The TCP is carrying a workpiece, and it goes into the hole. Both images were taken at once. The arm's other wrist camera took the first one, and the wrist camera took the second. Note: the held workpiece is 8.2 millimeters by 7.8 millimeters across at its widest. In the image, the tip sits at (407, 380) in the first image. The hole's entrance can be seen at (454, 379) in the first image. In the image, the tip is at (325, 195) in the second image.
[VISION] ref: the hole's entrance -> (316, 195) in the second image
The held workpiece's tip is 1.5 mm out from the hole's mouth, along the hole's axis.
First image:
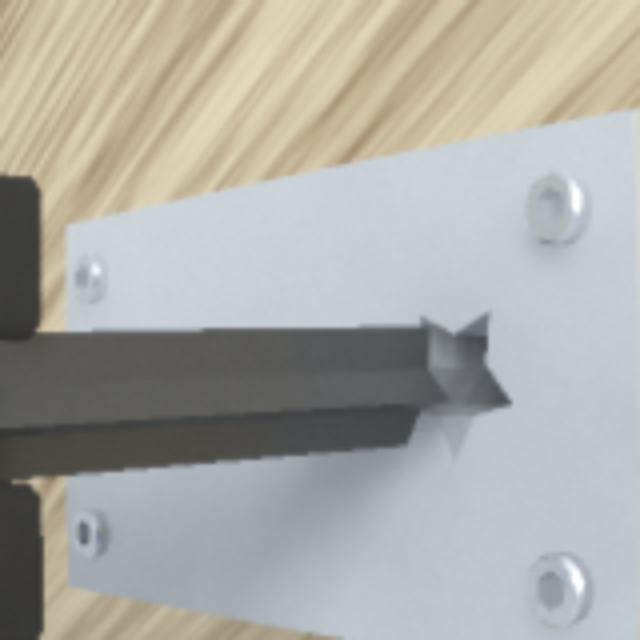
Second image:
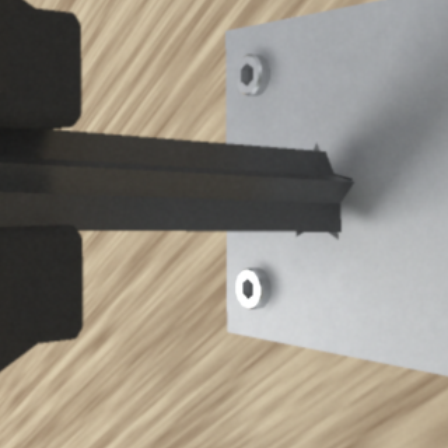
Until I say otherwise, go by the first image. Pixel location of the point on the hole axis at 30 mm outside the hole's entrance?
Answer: (51, 373)
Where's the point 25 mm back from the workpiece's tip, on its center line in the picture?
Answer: (80, 396)
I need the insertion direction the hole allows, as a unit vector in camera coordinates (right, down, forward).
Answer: [0.77, -0.02, 0.63]
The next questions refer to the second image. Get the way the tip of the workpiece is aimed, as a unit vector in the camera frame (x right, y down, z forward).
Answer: [0.77, 0.03, 0.64]
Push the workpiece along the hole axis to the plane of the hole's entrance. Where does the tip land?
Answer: (336, 195)
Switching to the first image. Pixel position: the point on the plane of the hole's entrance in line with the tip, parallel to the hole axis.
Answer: (423, 381)
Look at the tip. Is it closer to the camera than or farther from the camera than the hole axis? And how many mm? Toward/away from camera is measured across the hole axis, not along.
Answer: Farther, 3 mm
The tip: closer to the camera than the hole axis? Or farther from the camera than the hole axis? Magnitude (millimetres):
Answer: Farther, 3 mm
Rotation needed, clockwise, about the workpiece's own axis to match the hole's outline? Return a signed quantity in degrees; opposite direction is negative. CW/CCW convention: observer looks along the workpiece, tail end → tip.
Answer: -0.1
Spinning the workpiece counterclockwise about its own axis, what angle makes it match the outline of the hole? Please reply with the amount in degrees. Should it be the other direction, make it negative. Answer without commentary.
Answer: +0.1
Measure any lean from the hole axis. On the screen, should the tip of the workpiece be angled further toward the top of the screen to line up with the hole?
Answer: No
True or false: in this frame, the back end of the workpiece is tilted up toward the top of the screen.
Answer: False
